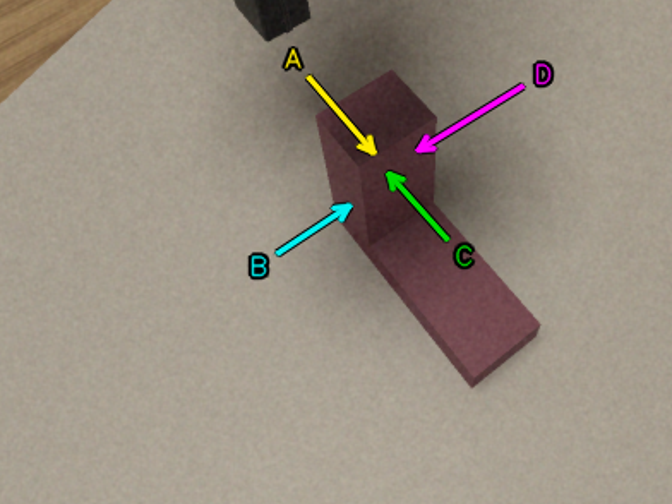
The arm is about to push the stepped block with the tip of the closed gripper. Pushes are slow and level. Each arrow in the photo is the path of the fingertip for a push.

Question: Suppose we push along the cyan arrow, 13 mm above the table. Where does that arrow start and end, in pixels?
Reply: From (278, 253) to (349, 206)

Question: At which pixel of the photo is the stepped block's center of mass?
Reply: (404, 212)

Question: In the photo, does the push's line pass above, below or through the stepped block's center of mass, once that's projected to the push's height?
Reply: Above it

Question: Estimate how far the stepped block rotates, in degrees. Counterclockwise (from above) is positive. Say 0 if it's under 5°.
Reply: -13
